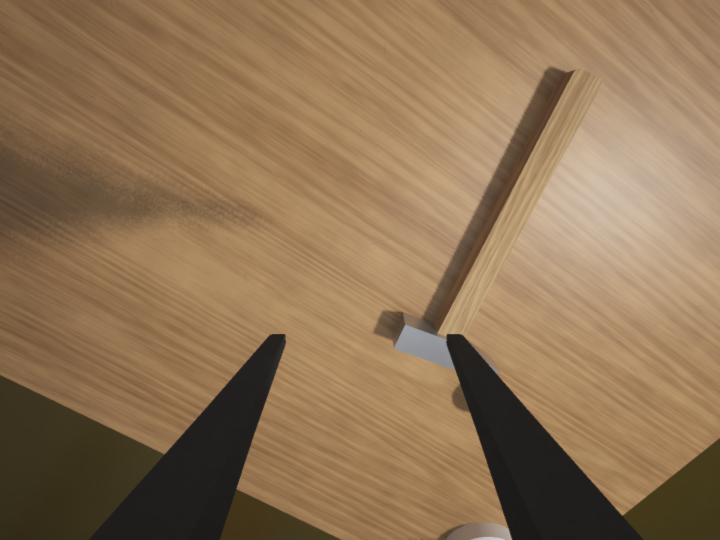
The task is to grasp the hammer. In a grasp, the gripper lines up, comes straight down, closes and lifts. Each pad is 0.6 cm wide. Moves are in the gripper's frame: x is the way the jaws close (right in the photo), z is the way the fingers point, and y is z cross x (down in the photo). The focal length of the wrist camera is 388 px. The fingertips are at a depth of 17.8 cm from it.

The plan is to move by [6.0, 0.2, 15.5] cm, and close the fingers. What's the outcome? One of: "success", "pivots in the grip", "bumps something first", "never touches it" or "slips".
bumps something first

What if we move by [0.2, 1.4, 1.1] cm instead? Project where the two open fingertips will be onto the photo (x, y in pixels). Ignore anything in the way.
[296, 351] and [445, 351]

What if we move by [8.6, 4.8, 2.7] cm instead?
[453, 389] and [585, 389]
